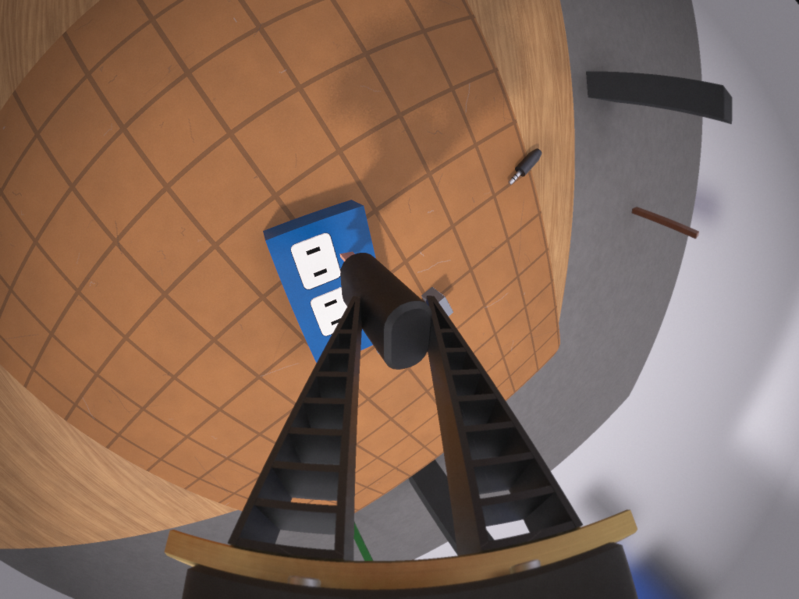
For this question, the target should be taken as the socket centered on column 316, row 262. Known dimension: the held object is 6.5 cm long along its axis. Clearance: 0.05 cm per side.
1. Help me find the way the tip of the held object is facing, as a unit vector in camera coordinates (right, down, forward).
[-0.43, -0.46, 0.78]
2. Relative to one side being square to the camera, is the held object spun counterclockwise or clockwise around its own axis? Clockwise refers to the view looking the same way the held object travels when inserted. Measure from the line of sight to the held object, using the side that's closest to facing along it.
clockwise
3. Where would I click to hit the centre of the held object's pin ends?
(346, 266)
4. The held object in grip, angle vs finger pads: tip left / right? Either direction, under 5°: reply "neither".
left
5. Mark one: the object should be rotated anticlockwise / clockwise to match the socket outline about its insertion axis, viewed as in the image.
anticlockwise
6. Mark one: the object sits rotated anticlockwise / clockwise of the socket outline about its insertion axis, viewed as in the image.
clockwise
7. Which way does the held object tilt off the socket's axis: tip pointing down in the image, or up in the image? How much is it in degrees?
0.9° up
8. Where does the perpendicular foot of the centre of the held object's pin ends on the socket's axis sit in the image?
(323, 271)
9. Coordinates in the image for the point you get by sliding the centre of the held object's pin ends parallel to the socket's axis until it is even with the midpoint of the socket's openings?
(338, 257)
